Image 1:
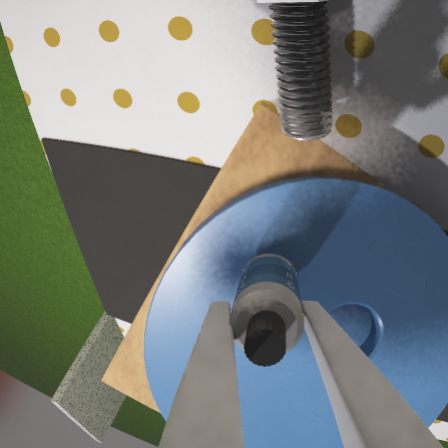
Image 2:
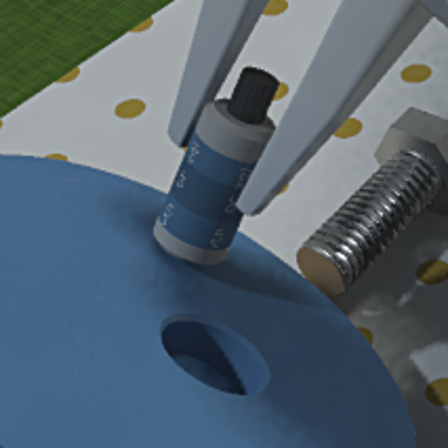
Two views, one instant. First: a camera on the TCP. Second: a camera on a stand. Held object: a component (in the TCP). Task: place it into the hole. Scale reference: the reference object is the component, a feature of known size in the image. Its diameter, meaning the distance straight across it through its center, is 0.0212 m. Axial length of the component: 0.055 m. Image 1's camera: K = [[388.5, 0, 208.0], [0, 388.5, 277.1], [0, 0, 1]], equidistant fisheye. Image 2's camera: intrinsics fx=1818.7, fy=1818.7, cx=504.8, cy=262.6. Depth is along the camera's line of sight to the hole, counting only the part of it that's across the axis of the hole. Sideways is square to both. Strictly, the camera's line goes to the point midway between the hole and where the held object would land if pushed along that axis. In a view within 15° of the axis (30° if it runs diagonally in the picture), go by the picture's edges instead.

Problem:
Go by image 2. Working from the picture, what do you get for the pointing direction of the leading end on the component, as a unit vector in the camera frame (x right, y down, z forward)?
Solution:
[-0.42, 0.82, 0.38]

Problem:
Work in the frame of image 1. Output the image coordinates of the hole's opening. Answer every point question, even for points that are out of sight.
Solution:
(348, 337)

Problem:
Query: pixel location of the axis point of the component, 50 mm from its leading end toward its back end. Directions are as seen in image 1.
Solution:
(265, 338)

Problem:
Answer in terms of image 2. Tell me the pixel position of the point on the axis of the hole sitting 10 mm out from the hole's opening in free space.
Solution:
(232, 324)

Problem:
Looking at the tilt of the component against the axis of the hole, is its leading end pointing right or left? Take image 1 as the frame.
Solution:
Right

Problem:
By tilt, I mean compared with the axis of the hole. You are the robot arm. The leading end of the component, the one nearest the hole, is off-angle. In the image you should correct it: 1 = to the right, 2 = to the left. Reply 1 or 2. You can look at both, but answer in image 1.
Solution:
2

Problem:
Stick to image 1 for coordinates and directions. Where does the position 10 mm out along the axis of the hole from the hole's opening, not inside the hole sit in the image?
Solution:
(355, 348)

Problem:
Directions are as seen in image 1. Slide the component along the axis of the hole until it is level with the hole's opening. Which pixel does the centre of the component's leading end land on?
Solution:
(268, 277)

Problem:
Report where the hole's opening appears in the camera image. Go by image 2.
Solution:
(215, 353)

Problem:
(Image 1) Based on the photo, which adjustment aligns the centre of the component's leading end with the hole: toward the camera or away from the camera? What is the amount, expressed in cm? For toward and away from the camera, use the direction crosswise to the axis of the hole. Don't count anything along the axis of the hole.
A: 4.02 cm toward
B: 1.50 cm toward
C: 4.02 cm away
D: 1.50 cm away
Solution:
C

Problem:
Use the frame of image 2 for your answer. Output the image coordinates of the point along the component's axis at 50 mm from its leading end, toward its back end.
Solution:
(253, 93)

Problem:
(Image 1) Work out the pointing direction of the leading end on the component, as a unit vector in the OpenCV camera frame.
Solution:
[0.16, -0.31, 0.94]

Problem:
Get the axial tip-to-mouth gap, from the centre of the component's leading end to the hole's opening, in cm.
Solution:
0.26 cm

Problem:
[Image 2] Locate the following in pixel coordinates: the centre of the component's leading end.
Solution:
(187, 248)

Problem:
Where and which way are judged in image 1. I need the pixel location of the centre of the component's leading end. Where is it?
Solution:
(269, 279)

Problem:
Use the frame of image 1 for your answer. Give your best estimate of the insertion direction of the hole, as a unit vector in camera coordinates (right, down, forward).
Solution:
[0.06, -0.28, 0.96]

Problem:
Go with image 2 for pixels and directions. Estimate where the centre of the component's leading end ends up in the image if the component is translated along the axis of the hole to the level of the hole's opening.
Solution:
(183, 255)
